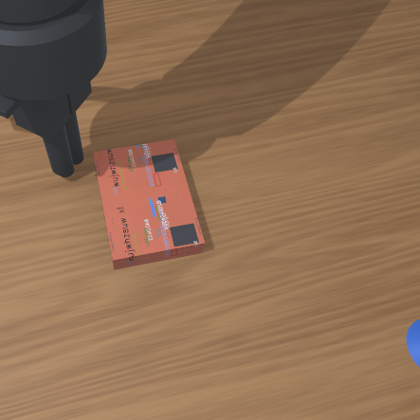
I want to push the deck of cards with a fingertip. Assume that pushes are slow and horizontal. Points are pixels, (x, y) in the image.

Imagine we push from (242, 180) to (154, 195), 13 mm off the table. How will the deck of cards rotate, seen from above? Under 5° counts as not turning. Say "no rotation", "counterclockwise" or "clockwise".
no rotation
